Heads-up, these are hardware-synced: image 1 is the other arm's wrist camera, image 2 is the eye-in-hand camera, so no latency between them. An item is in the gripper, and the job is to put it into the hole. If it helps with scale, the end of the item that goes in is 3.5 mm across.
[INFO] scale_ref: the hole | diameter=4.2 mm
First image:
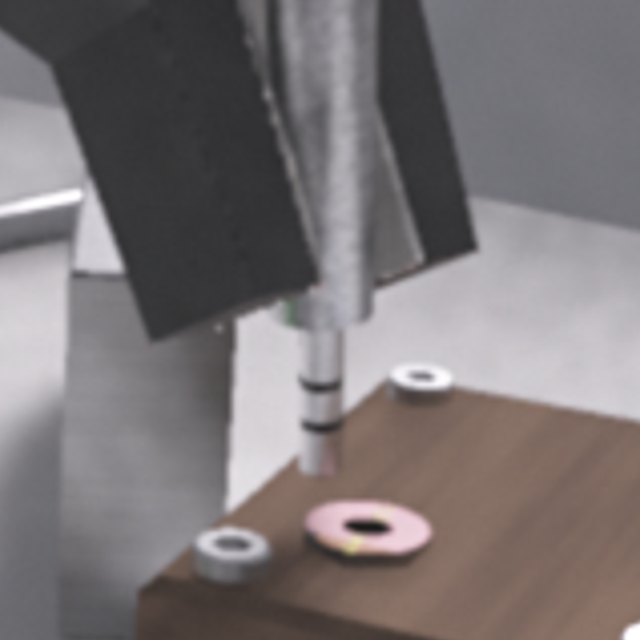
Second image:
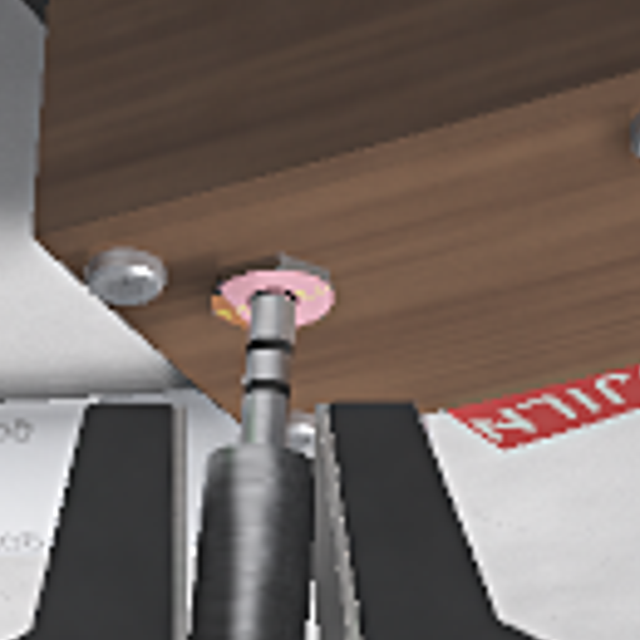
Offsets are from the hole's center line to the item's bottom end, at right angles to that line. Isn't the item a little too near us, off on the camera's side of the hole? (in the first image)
No

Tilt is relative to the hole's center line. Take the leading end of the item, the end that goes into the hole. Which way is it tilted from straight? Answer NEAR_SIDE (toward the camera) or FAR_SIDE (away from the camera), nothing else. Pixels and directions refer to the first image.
FAR_SIDE

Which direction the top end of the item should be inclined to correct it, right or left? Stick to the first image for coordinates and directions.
It should be inclined to the right.

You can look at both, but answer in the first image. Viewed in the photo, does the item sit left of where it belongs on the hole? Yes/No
Yes
